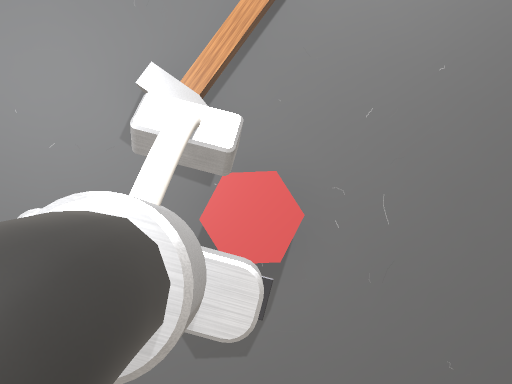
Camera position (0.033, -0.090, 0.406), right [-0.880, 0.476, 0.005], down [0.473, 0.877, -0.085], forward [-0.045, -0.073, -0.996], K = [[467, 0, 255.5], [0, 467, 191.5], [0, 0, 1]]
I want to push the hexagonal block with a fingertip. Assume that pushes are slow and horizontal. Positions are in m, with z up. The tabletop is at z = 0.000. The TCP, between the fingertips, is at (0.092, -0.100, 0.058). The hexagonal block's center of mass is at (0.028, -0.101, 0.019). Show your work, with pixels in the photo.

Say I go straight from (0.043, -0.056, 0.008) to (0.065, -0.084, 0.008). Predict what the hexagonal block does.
Center of mass: (252, 218)
Path: (262, 273) to (223, 256)
Looking along the push, its line passes 0.039 m left of the center of mass.
Pushing on the left turns it clockwise.
Answer: It slides, and turns clockwise by about 15° (seen from above).
